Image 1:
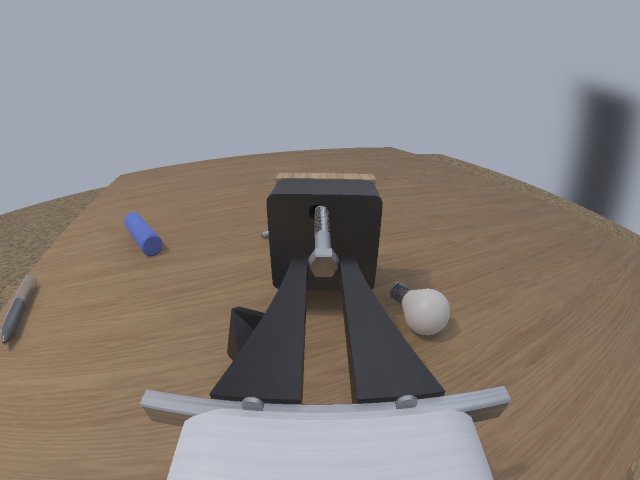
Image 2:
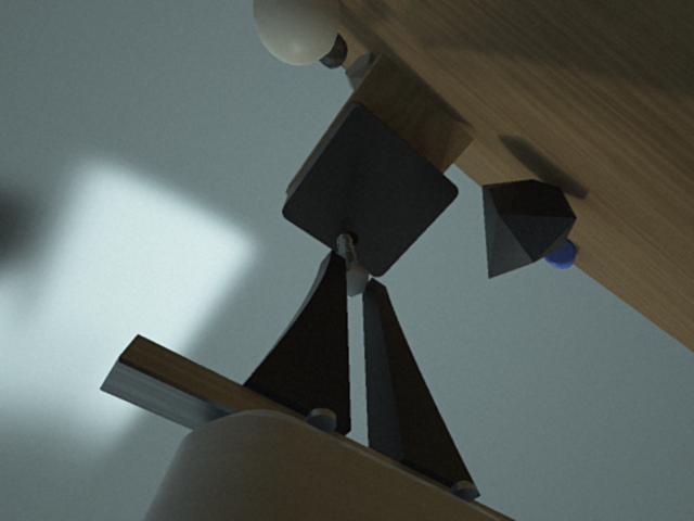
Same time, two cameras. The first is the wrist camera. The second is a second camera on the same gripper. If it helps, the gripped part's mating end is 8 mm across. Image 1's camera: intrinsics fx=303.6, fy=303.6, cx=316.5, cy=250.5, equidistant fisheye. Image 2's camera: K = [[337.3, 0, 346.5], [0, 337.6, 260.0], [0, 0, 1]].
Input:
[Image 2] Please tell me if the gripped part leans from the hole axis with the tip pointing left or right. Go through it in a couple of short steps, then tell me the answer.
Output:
Tip at (344, 240)
50 mm back along its center line: (351, 280)
If it were straight, that would be at (347, 293)
The difference has a component of 5.0 px right
At about 2.47 px/mm, that's 5.0 / 2.47 = 2.0 mm
Its rear end leans asin(2.0 / 50) = 2° that way, so its tip points left
=> left

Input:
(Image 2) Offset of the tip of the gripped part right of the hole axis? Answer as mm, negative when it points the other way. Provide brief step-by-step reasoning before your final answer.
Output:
Tip at (344, 240), hole at (350, 239)
Gap along the axis ≈ 2.4 mm
Pushed straight in, it lands at (344, 238)
Its miss has a component of 5.7 px left
Scale that way ≈ 1.84 px/mm
Offset = 5.7 / 1.84 = 3.1 mm
=> -3.1

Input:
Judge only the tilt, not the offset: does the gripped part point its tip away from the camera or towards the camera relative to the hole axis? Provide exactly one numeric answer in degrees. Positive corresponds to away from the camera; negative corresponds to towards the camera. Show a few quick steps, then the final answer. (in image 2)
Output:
If it were straight, the gripped part would be seen about 26° from end-on
It's seen about 19° from end-on
Its rear end leans 26 - 19 = 7° towards the camera, so its tip points away from the camera
=> 7

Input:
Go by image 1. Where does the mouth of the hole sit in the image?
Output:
(316, 212)

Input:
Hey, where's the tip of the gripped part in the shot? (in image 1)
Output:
(321, 211)

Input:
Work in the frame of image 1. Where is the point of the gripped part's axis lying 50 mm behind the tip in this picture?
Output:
(323, 262)

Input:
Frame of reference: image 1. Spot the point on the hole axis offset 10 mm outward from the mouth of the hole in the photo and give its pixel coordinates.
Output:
(315, 218)

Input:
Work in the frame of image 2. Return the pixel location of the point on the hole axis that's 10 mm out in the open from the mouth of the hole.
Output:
(350, 247)

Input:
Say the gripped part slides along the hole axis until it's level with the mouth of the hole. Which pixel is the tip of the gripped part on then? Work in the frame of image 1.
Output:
(321, 210)
